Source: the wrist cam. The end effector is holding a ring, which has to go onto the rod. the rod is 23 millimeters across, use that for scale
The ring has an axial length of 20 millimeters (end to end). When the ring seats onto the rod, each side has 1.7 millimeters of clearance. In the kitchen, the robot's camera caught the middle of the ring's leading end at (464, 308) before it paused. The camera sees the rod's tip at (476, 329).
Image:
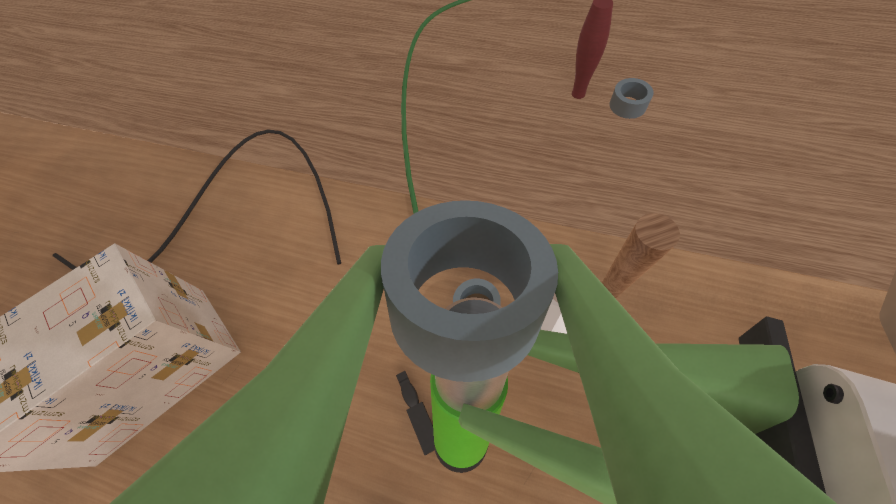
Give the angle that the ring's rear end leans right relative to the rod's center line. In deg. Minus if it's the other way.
0
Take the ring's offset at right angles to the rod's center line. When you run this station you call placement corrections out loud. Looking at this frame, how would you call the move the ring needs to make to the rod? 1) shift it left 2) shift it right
2
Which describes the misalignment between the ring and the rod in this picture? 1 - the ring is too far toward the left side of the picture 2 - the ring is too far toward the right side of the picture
1
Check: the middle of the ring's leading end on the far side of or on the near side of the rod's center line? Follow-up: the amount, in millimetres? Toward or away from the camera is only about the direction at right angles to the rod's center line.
Far side, 0.6 mm
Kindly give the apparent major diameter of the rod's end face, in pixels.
71 px
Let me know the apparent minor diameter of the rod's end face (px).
63 px
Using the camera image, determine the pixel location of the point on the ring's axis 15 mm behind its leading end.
(468, 273)
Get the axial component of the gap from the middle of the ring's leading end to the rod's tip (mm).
9.1 mm
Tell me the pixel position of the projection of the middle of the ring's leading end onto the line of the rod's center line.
(478, 312)
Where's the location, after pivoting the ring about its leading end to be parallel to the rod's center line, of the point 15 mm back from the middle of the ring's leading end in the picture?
(467, 273)
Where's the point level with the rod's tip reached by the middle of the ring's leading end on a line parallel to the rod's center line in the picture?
(463, 326)
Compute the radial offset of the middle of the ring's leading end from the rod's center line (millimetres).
3.6 mm
